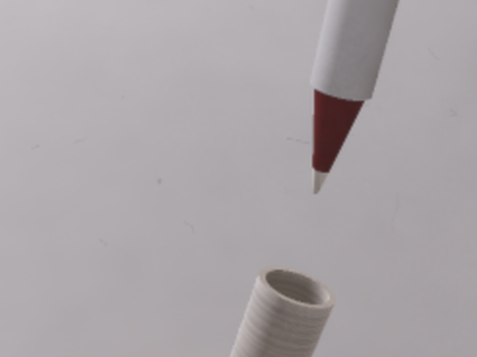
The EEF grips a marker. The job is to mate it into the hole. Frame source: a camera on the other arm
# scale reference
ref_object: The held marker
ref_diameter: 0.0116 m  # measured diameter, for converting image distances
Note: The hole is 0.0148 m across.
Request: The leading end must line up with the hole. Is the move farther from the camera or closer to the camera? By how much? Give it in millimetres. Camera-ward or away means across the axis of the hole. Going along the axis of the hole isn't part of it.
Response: Farther, 1 mm

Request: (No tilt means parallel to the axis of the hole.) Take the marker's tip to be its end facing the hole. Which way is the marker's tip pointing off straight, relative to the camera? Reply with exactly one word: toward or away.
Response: away

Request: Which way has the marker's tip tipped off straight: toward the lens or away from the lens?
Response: Away from the lens, by 7°.

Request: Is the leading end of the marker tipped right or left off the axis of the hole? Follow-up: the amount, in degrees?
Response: Right, 6 degrees

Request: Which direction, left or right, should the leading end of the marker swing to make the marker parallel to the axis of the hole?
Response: Left
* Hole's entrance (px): [297, 286]
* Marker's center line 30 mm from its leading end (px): [355, 30]
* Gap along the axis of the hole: 21 mm
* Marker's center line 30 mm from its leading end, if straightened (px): [374, 32]
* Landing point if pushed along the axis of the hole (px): [281, 283]
